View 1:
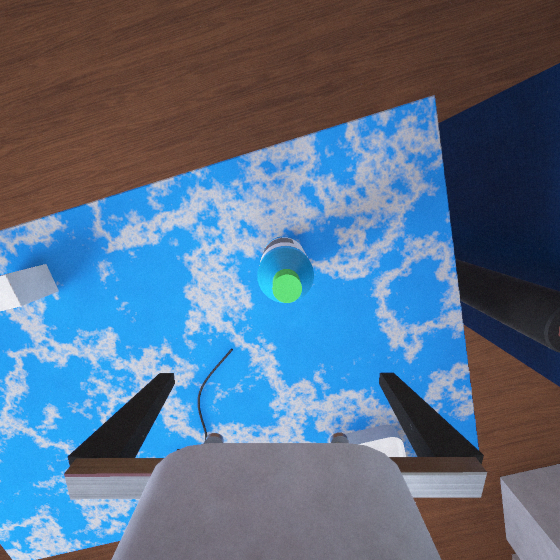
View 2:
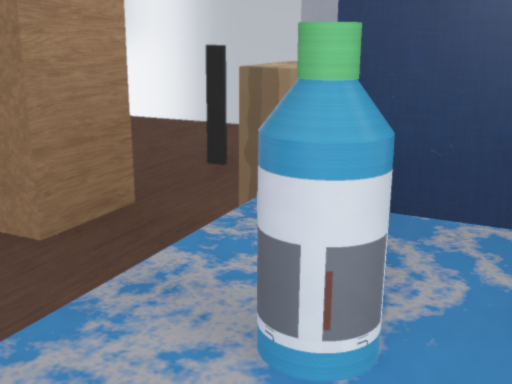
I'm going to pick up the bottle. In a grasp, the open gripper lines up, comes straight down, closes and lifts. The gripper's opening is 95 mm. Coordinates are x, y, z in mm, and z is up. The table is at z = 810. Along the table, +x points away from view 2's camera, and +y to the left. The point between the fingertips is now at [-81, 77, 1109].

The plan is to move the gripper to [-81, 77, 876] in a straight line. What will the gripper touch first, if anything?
The bottle
